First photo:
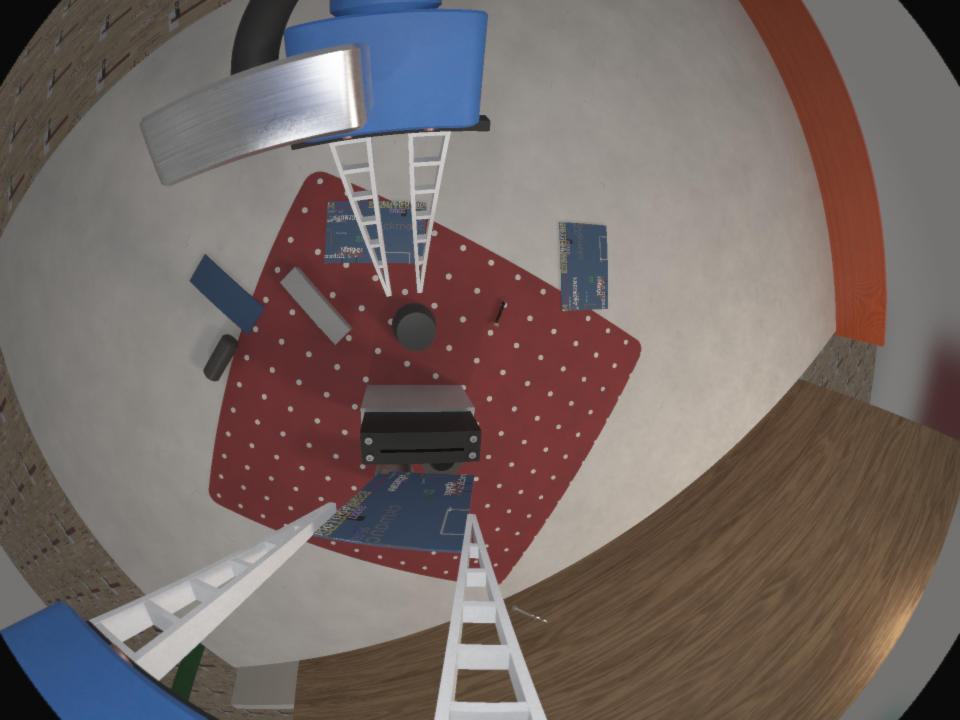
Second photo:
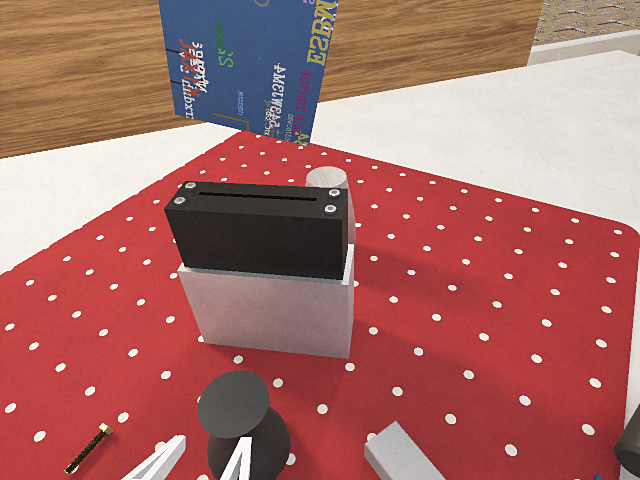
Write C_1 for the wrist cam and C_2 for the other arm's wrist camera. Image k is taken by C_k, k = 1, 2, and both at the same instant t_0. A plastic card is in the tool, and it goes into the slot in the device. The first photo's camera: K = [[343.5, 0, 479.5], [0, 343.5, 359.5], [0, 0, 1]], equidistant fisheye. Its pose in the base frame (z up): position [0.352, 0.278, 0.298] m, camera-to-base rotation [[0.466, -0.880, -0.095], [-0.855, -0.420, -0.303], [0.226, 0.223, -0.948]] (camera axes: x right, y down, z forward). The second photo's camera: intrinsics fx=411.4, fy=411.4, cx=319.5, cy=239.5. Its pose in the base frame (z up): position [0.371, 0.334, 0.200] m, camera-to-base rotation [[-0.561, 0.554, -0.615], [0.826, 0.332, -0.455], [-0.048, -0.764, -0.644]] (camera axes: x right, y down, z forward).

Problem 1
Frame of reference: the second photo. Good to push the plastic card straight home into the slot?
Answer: Not yet. Tilt the plastic card's tail end 9° to the left and 19° further from the camera, pivoting on its leading end. Shift the plastic card 0.8 mm to the right and 2.3 mm further from the camera. Then guide it straight in.
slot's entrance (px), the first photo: (422, 450)
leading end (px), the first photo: (426, 473)
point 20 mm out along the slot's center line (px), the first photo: (425, 465)
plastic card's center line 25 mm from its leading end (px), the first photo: (418, 488)
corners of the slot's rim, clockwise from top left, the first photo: (380, 449), (463, 447), (463, 450), (380, 452)
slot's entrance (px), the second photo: (256, 196)
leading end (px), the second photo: (242, 130)
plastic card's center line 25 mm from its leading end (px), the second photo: (244, 75)
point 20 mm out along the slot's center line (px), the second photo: (249, 157)
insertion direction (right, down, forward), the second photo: [0.05, 0.76, 0.64]
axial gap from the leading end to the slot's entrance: 33.4 mm
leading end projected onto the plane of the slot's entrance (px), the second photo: (255, 199)
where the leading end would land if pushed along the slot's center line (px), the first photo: (422, 447)
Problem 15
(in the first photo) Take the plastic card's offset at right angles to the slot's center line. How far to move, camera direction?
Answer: 2.4 mm away from the camera.
